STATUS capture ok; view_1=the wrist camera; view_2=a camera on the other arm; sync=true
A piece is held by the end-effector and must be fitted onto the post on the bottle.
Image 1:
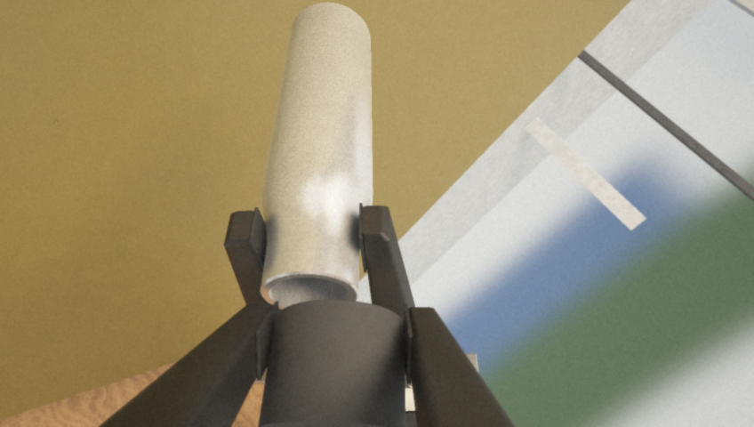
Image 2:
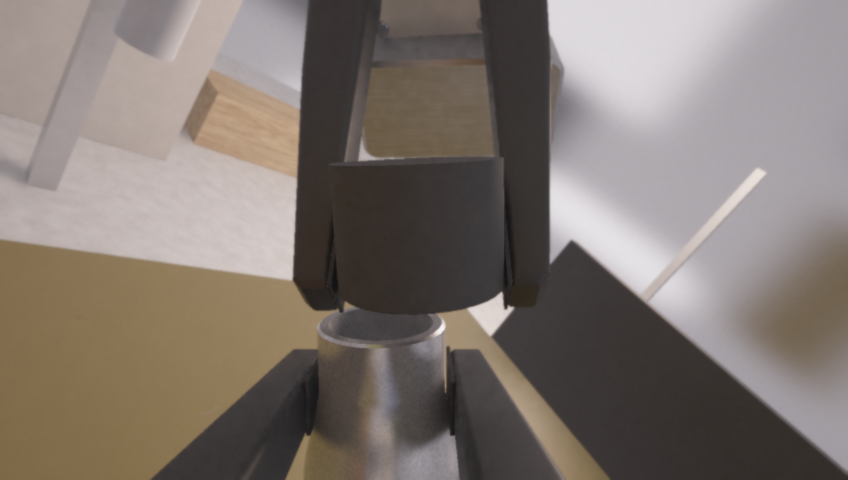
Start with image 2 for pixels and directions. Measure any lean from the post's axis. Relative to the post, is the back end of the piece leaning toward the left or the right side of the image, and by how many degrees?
Toward the left side, 2 degrees
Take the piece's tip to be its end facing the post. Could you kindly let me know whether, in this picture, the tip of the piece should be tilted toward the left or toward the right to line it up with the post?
The tip should be tilted toward the left.
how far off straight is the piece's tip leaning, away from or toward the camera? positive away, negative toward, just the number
+2°
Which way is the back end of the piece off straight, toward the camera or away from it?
Toward the camera, by 2°.
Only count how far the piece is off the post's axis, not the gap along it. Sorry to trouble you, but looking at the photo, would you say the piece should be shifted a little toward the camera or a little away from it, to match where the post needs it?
away
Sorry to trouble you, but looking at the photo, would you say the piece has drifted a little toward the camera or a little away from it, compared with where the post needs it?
toward
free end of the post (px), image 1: (310, 295)
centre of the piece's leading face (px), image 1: (340, 323)
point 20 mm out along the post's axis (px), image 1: (302, 392)
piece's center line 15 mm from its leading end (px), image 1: (334, 399)
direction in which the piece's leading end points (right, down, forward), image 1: [0.02, -0.84, 0.55]
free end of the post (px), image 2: (381, 321)
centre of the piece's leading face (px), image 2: (421, 286)
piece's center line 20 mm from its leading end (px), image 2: (416, 164)
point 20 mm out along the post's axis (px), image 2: (379, 203)
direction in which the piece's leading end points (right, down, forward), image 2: [0.04, 0.98, 0.20]
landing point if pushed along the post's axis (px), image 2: (421, 322)
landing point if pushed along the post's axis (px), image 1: (341, 296)
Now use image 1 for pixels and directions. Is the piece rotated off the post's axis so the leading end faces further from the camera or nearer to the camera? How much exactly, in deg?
nearer, 3°
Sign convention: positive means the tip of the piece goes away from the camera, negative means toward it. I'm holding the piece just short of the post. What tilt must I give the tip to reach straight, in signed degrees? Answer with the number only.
3
